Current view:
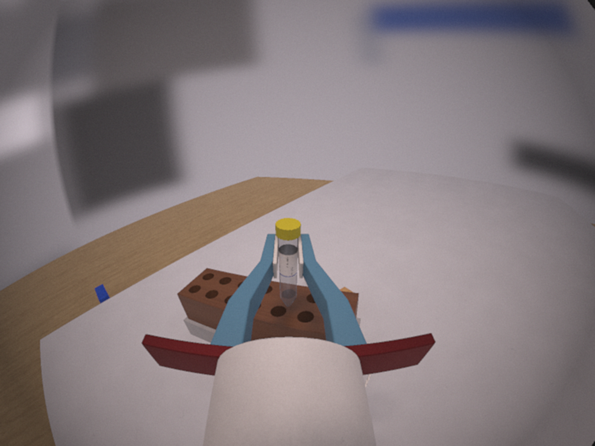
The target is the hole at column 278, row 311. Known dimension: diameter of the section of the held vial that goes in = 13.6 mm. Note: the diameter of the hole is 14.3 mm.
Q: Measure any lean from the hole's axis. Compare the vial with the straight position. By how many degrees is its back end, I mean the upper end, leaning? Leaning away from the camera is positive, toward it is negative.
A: -7°

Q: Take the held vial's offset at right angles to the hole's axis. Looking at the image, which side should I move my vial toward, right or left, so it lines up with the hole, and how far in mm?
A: Left, 9.3 mm

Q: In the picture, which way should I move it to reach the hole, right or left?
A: left

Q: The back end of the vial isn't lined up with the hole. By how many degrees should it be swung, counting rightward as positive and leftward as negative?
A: -5°

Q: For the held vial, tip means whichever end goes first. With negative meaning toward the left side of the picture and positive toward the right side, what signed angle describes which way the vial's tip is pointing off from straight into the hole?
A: -5°

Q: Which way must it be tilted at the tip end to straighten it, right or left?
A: right
